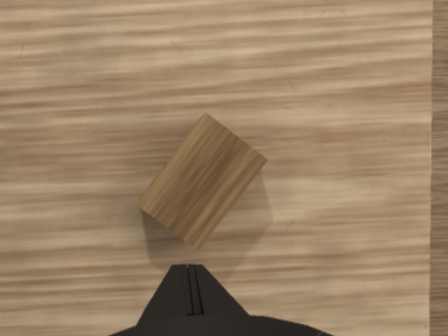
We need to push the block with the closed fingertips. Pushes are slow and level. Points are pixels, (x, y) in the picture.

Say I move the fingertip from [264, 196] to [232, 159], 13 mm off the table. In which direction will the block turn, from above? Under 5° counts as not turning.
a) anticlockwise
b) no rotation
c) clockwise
a
